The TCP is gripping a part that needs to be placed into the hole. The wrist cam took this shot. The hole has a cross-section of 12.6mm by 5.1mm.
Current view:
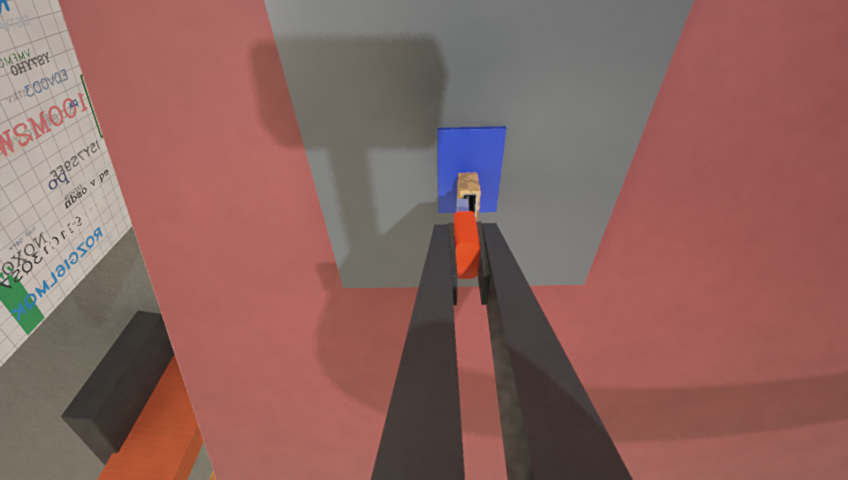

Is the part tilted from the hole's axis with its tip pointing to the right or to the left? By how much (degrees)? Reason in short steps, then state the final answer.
Tip at (461, 210)
20 mm back along its center line: (465, 242)
If it were straight, that would be at (465, 242)
The difference has a component of 0.0 px to the left
At about 2.67 px/mm, that's 0.0 / 2.67 = 0.0 mm
Its back end leans asin(0.0 / 20) = 0° that way
Final answer: 0 degrees
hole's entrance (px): (469, 206)
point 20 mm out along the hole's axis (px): (473, 238)
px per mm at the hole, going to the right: 2.4
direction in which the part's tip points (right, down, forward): [0.00, -0.66, 0.75]
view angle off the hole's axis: 38 degrees
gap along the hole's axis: 2.7 mm
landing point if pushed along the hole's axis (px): (461, 206)
